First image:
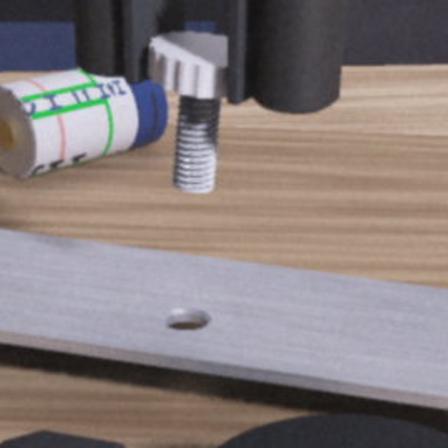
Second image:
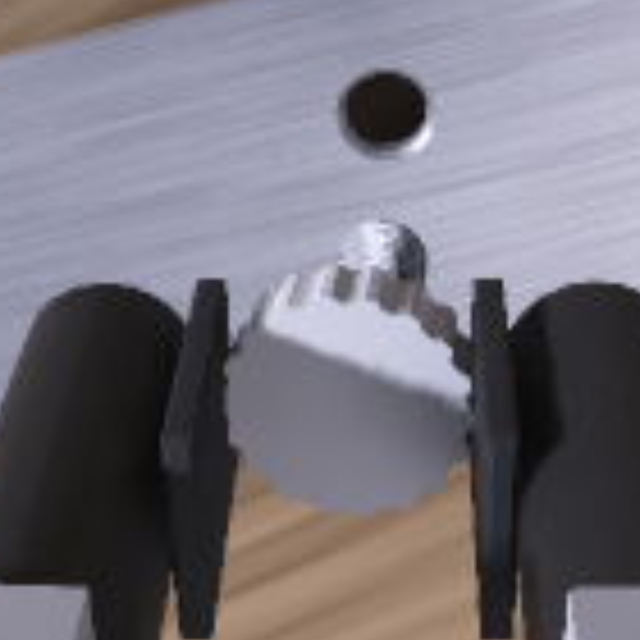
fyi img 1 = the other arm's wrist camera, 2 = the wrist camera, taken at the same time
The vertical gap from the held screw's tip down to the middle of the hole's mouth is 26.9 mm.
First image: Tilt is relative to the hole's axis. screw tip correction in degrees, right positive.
4.8

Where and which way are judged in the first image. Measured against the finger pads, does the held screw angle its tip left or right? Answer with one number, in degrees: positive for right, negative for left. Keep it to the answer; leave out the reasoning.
-5.8

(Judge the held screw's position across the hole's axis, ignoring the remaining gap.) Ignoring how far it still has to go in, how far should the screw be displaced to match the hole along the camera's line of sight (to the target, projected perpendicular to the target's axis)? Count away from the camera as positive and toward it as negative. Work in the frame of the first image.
-2.3 mm

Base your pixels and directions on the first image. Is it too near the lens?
No
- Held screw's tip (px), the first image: (192, 185)
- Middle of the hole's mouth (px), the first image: (186, 319)
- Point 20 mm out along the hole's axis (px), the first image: (185, 224)
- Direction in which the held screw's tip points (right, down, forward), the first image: [-0.14, 0.81, 0.57]
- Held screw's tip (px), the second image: (384, 258)
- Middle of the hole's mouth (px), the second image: (386, 114)
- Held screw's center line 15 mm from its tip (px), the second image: (363, 342)
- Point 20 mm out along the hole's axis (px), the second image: (385, 198)
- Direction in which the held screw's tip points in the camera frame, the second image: [0.10, -0.35, 0.93]
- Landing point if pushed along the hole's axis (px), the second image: (386, 139)
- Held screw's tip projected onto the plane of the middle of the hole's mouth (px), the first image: (193, 314)
